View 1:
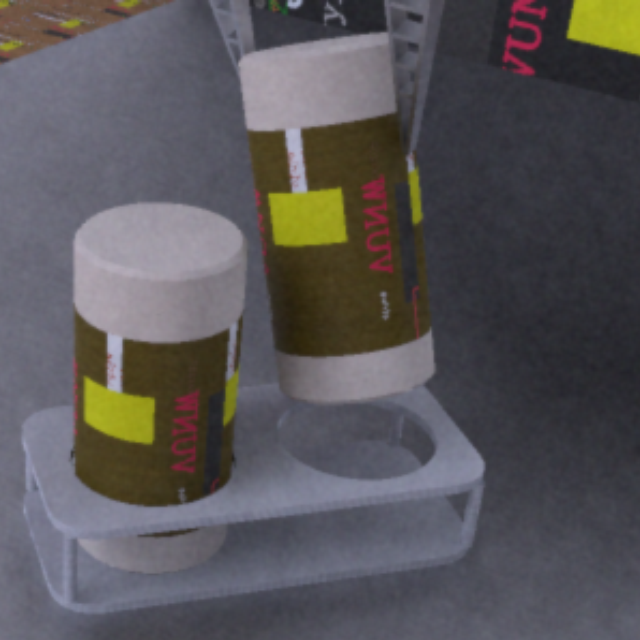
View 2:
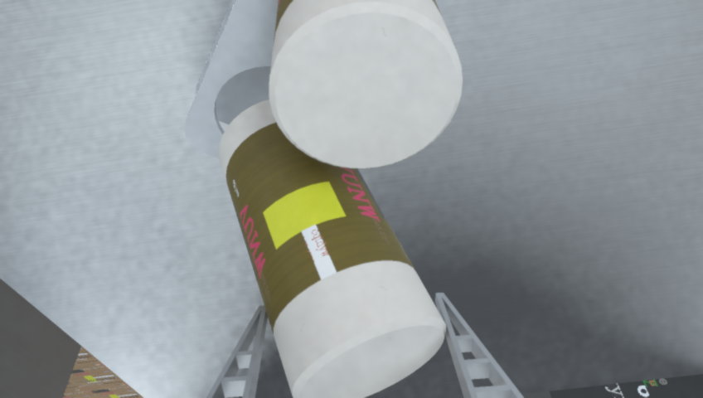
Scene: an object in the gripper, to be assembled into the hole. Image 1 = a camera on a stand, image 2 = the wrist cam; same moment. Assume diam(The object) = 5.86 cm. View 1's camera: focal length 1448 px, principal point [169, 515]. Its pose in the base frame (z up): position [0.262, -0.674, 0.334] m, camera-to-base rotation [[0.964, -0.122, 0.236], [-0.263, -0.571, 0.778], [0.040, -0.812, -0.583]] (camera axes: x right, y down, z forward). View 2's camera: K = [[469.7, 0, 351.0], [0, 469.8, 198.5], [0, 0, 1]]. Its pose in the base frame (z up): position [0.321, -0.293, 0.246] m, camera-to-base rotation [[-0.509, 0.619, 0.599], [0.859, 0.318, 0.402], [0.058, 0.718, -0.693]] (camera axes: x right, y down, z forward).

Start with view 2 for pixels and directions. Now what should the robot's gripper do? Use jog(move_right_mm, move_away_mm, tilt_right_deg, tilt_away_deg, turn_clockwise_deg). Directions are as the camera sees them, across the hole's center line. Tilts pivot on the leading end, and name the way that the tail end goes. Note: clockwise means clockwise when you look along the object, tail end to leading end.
jog(-3.1, 0.7, -19, 0, 0)
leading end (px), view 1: [356, 382]
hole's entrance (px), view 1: [356, 435]
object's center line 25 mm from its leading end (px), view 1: [350, 318]
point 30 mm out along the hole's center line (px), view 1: [366, 367]
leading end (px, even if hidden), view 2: [276, 143]
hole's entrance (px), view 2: [273, 117]
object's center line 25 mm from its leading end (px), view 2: [291, 177]
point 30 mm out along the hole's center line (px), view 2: [269, 154]
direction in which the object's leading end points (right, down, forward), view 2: [-0.37, -0.71, 0.60]
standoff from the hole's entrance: 22.1 mm
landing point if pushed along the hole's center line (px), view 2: [279, 117]
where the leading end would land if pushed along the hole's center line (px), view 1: [350, 431]
